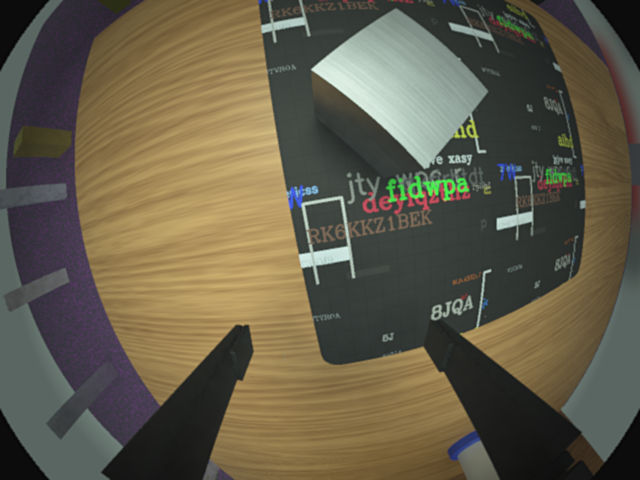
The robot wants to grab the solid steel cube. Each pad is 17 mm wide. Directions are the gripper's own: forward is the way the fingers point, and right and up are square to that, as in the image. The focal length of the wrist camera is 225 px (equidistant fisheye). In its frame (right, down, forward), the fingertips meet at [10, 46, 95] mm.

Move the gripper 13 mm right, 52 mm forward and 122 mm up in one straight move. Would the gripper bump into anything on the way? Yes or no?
Yes
